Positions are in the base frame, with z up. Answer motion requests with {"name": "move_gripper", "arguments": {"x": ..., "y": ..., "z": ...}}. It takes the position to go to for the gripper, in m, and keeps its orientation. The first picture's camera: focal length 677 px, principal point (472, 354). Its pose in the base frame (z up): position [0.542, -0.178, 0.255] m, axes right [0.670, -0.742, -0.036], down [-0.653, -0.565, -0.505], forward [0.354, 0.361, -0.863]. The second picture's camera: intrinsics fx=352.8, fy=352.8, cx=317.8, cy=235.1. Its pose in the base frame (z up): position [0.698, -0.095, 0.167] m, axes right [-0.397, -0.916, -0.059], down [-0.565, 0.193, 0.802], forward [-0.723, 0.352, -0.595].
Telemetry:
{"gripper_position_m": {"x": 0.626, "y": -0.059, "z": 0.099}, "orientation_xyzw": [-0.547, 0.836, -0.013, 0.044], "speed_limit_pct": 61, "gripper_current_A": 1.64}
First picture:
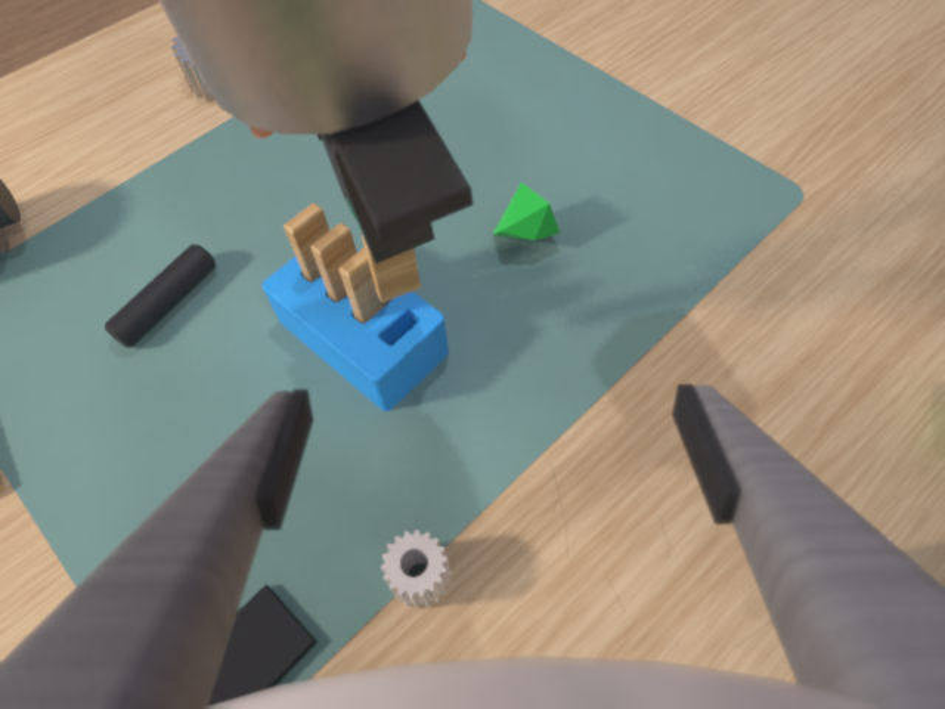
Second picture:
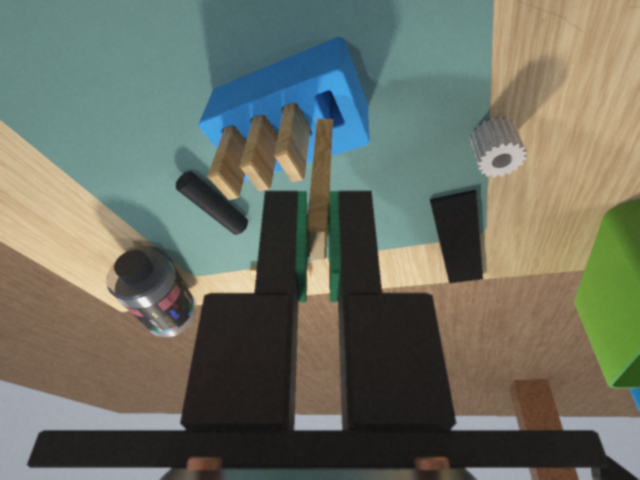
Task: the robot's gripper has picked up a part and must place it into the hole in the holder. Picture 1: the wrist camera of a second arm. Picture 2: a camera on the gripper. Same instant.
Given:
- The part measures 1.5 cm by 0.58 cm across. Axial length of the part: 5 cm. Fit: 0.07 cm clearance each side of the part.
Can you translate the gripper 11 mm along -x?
{"name": "move_gripper", "arguments": {"x": 0.615, "y": -0.059, "z": 0.099}}
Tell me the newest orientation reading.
[-0.547, 0.836, -0.013, 0.044]
